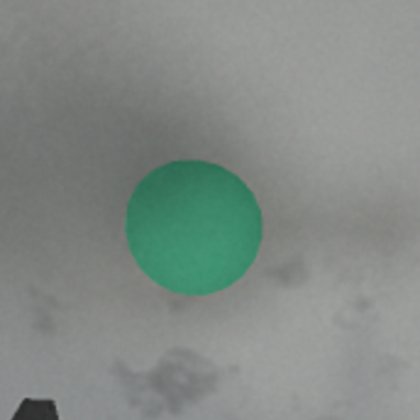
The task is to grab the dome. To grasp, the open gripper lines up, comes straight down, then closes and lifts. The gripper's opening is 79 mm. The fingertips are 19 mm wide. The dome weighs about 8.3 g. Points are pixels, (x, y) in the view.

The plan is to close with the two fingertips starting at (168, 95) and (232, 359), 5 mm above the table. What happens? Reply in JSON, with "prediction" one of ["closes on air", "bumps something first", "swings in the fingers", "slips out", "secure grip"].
{"prediction": "secure grip"}
